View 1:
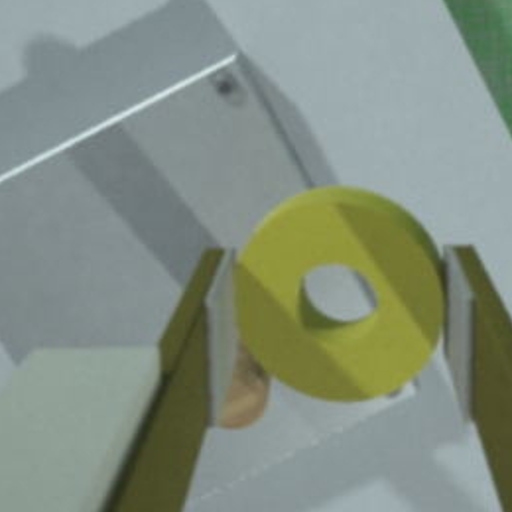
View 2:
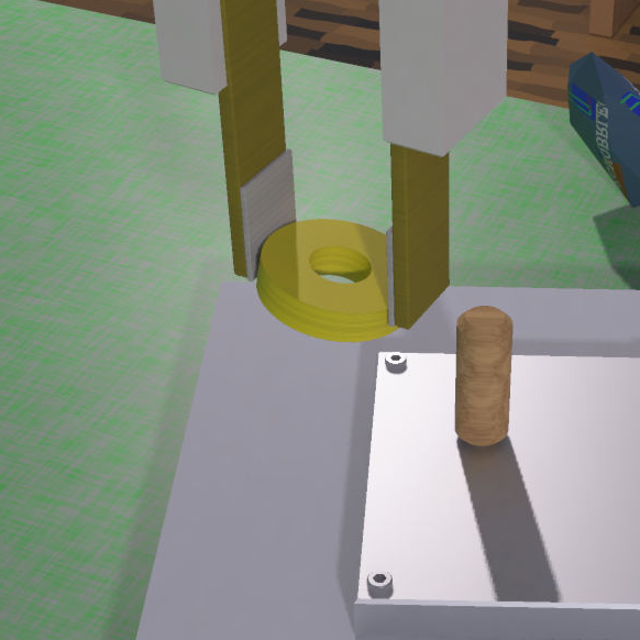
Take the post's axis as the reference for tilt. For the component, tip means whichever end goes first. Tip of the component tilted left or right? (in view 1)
Right
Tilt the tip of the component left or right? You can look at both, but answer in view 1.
Left
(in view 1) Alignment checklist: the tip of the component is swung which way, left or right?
right
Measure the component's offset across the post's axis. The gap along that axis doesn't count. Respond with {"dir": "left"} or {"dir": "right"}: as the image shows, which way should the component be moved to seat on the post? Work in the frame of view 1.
{"dir": "left"}
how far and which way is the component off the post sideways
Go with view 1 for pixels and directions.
17.5 mm right
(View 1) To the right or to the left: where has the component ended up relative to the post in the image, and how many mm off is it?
To the right, 17.5 mm
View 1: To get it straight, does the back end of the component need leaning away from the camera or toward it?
Toward the camera
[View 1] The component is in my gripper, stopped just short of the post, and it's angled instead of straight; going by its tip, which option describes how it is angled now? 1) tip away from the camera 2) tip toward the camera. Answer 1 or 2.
2
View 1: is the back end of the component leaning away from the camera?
yes
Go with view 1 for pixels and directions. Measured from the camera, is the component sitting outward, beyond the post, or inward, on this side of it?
Inward
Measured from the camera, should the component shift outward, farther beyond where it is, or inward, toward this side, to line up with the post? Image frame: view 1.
Outward
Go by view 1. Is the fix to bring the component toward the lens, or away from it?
Away from the lens, 35.2 mm.
